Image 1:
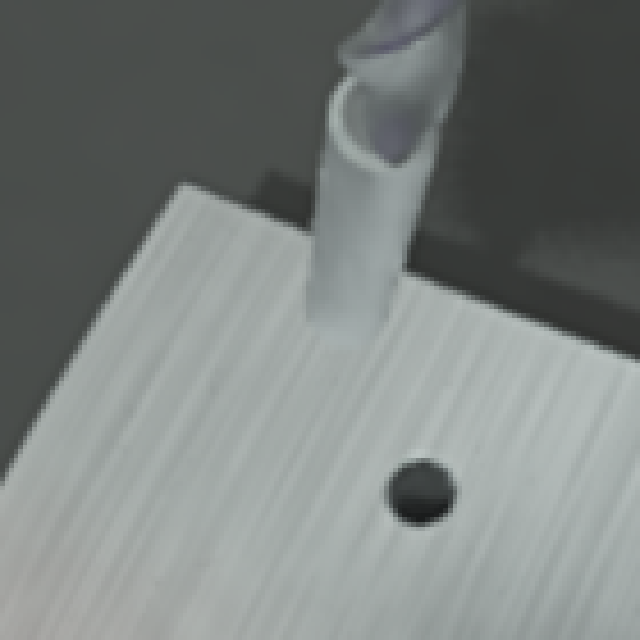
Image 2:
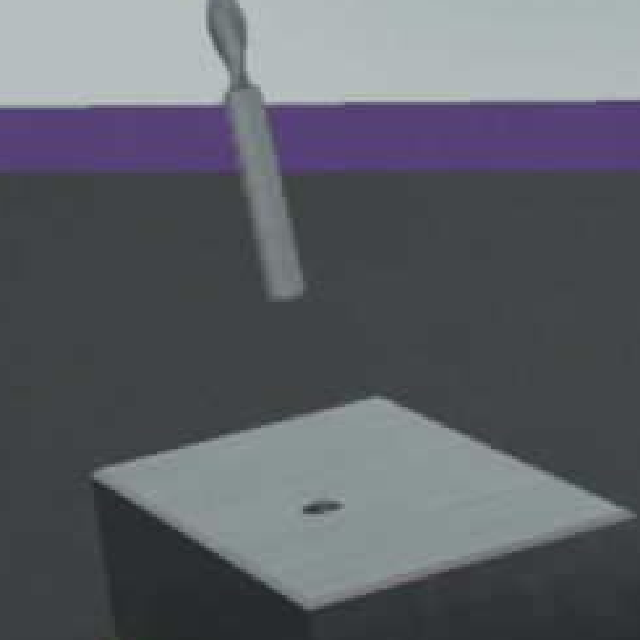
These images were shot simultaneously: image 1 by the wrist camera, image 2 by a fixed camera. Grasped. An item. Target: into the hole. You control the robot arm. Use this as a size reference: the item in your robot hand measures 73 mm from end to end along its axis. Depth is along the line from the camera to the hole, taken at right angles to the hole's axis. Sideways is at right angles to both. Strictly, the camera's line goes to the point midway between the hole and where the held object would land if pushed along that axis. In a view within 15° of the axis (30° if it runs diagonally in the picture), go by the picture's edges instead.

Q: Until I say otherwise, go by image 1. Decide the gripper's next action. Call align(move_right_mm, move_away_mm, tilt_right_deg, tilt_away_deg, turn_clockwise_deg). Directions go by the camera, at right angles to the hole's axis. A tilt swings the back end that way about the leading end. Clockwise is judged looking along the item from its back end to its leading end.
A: align(-0.6, 0.0, -10, 16, 0)
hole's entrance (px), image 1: (420, 490)
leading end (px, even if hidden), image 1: (346, 309)
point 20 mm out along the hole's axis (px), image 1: (374, 393)
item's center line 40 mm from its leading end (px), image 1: (402, 50)
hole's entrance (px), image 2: (320, 506)
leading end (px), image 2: (287, 299)
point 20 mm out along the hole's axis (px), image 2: (303, 381)
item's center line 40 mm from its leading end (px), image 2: (231, 43)
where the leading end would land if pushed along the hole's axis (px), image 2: (317, 506)
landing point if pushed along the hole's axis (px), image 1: (426, 487)
